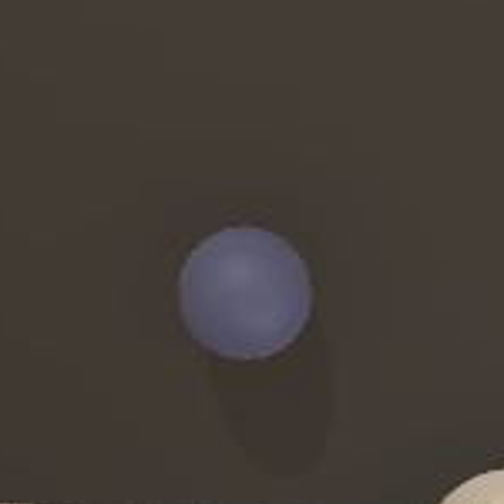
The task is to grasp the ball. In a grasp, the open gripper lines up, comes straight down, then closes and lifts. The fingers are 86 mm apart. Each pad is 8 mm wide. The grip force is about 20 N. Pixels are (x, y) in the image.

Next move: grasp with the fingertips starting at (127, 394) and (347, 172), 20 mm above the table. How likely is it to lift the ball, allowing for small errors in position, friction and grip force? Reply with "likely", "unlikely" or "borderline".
likely
